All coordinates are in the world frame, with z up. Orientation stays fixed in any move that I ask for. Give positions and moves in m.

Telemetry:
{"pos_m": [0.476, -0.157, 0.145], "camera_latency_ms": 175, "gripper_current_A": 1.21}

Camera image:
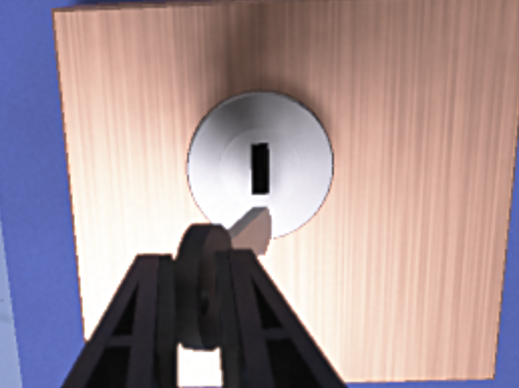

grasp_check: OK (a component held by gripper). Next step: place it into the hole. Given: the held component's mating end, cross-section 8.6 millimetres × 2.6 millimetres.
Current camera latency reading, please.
175 ms
